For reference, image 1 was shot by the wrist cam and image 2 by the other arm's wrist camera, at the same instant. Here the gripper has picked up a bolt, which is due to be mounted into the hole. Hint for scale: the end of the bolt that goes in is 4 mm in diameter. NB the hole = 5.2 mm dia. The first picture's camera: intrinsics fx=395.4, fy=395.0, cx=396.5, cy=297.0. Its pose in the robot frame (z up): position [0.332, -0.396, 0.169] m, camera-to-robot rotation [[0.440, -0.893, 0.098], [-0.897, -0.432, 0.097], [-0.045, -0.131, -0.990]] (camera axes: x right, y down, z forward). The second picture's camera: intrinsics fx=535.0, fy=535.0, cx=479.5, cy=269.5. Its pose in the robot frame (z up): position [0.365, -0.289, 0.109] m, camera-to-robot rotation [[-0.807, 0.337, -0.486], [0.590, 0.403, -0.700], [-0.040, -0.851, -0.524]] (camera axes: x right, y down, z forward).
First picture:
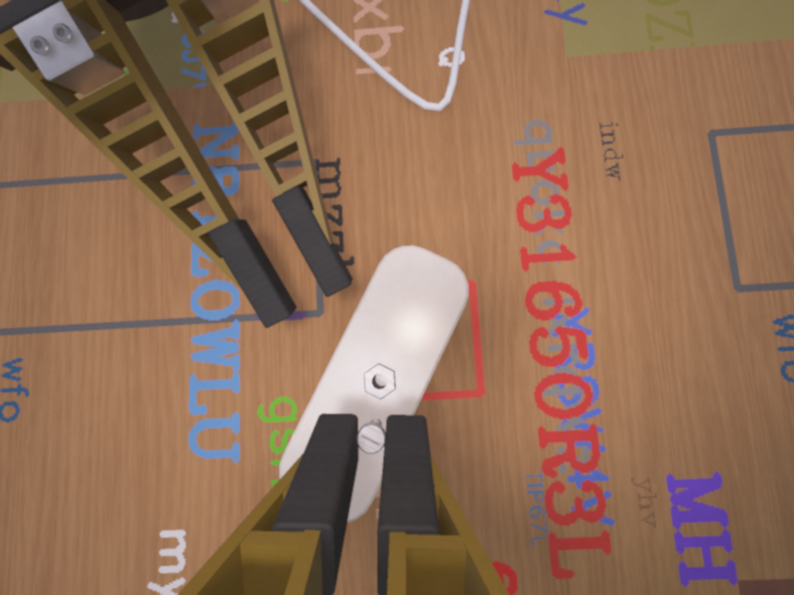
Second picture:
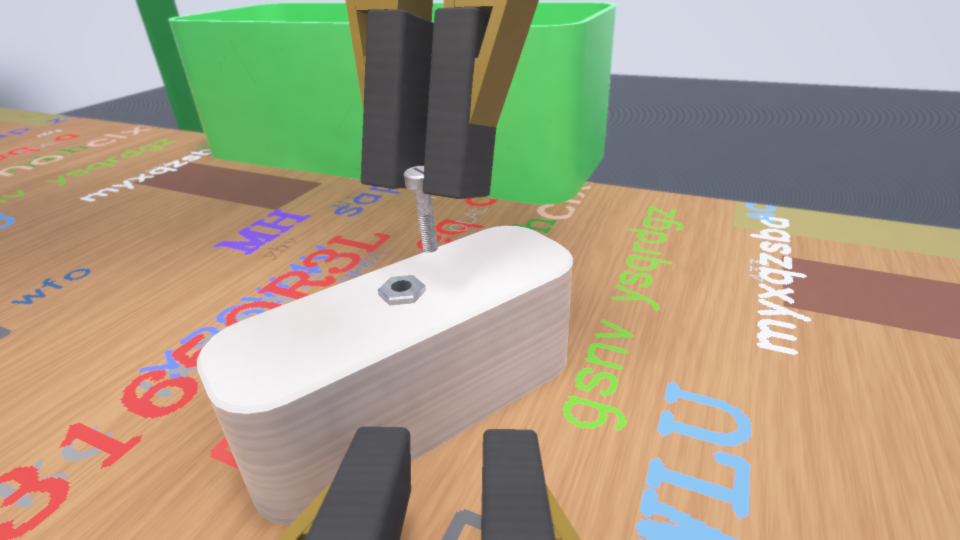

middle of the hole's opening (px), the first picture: (379, 381)
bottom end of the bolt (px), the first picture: (376, 424)
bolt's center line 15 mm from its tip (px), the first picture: (372, 434)
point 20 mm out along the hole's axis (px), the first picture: (373, 387)
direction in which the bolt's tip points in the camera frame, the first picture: [0.01, 0.14, 0.99]
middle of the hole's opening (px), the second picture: (401, 285)
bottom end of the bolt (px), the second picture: (430, 249)
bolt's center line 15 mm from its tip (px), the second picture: (423, 196)
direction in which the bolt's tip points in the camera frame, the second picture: [0.08, 0.85, 0.52]
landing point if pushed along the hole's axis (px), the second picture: (431, 261)
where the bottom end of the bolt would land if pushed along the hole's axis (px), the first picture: (377, 422)
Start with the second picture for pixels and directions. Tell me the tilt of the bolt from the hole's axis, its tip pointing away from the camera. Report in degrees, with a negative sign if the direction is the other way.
-1
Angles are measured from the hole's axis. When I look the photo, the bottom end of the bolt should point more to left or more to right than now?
left
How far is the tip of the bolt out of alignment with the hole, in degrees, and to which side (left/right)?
2 degrees, right
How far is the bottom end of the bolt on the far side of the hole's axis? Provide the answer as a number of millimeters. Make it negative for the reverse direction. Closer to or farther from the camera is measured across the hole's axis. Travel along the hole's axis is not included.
+10.0
